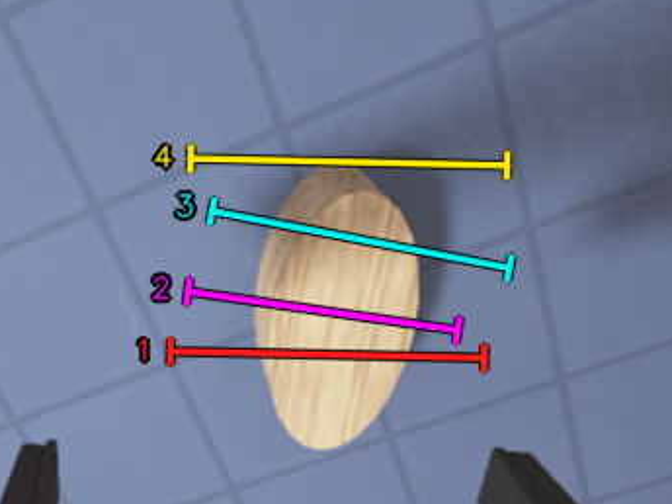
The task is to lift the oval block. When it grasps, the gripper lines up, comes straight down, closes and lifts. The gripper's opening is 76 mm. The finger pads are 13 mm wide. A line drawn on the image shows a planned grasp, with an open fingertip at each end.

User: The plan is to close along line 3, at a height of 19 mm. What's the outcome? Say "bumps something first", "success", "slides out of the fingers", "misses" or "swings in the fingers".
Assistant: success
